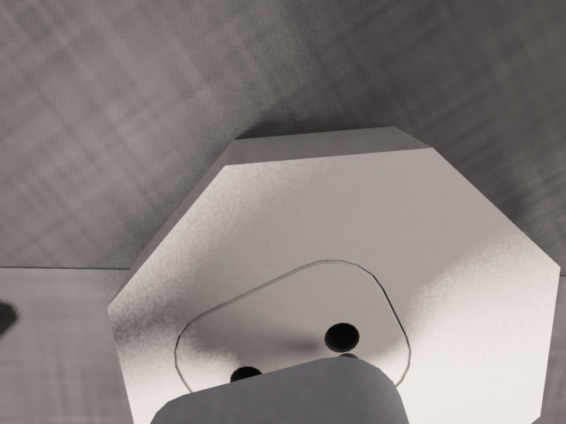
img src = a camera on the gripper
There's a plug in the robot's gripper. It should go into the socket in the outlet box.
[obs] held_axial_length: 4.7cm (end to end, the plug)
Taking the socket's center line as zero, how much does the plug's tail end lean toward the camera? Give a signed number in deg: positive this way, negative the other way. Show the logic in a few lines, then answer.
If it were straight, the plug would be seen about 39° from end-on
It's seen about 32° from end-on
Its tail end leans 39 - 32 = 7° toward the camera, so its tip points away from the camera
Answer: 7
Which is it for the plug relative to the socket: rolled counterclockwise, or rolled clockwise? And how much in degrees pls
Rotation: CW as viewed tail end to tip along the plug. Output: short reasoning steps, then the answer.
Across its tip, its midline runs from [230, 393] to [359, 360]
Matched to the socket, that would run from [234, 401] to [356, 351]
So it's rolled about 8° clockwise
Answer: 8 deg clockwise
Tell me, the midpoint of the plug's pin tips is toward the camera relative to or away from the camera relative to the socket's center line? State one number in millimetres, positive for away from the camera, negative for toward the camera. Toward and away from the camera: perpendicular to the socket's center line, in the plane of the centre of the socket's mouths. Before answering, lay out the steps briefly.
Tip at [293, 377], socket at [293, 359]
Gap along the axis ≈ 4.4 mm
Pushed straight in, it lands at [292, 361]
Its miss has a component of 1.4 px away from the camera
Scale that way ≈ 4.67 px/mm
Offset = 1.4 / 4.67 = 0.3 mm
Answer: 0.3
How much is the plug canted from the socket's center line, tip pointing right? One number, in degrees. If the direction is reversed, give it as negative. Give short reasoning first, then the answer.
Tip at [293, 377]
10 mm back along its center line: [290, 414]
If it were straight, that would be at [298, 421]
The difference has a component of 7.4 px left
At about 6.68 px/mm, that's 7.4 / 6.68 = 1.1 mm
Its tail end leans asin(1.1 / 10) = 6° that way, so its tip points right
Answer: 6
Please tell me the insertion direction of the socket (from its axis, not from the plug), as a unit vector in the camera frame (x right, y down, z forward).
[-0.04, -0.33, 0.94]
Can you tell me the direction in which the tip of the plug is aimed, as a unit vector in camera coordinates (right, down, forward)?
[0.08, -0.21, 0.97]
